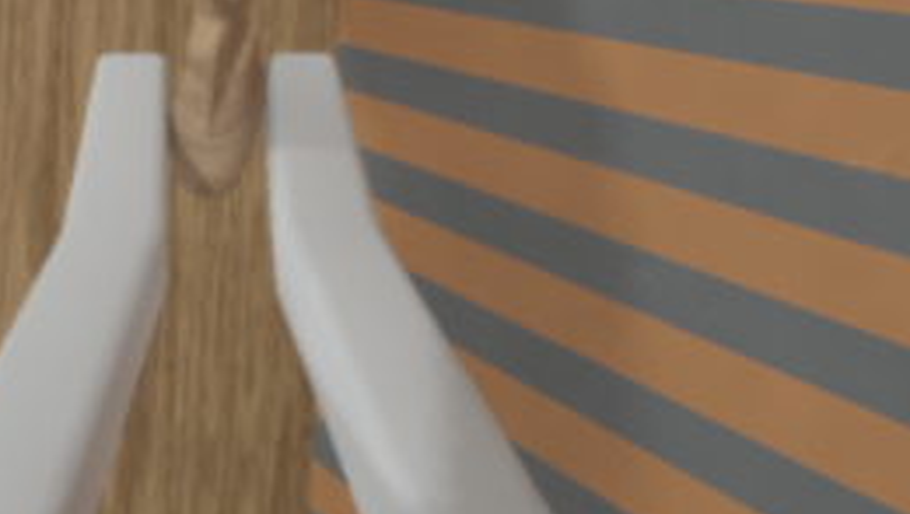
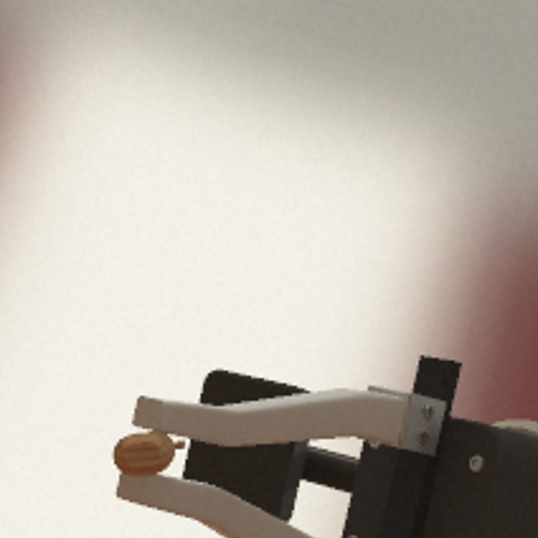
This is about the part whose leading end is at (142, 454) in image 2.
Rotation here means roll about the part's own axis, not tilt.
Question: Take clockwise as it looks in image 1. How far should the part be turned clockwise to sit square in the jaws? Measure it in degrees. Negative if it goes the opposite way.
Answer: -18
